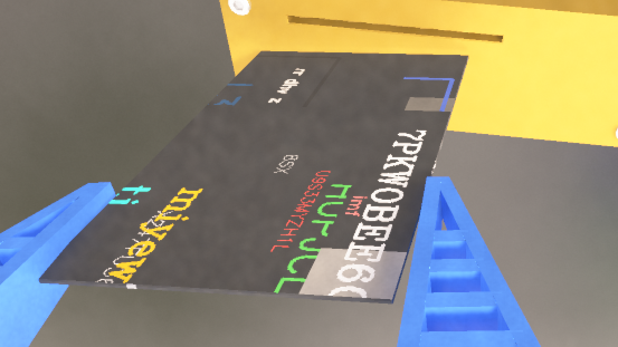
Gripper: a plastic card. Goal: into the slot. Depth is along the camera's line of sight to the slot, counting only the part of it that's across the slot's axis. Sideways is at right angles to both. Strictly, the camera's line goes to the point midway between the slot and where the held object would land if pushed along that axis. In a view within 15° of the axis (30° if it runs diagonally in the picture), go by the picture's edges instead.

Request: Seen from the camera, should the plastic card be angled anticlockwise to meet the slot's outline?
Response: No

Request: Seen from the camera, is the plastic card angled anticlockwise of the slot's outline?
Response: Yes

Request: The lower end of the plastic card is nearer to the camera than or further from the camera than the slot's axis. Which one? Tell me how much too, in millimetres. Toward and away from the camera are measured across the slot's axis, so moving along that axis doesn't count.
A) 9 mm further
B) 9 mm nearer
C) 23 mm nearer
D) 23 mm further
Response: A

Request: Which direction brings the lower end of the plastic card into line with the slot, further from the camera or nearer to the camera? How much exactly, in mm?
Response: nearer, 9 mm

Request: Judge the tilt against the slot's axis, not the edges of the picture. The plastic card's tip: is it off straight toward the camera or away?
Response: Away, by 2°.

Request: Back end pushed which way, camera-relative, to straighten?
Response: Away from the camera.

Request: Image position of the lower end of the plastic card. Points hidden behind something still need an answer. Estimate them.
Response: [363, 54]

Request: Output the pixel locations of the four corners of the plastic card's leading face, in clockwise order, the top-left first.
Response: [266, 50], [463, 54], [463, 58], [267, 53]

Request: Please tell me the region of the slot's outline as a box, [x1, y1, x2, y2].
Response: [289, 16, 500, 42]

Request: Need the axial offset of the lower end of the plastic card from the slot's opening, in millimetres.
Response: 3 mm

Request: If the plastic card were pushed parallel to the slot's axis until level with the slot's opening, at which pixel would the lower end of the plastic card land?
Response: [366, 48]

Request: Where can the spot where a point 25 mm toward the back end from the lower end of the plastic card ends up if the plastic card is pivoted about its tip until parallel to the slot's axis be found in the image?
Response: [336, 104]

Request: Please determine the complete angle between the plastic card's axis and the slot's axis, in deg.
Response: 3°

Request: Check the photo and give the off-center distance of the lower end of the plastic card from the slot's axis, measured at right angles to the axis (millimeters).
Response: 10 mm
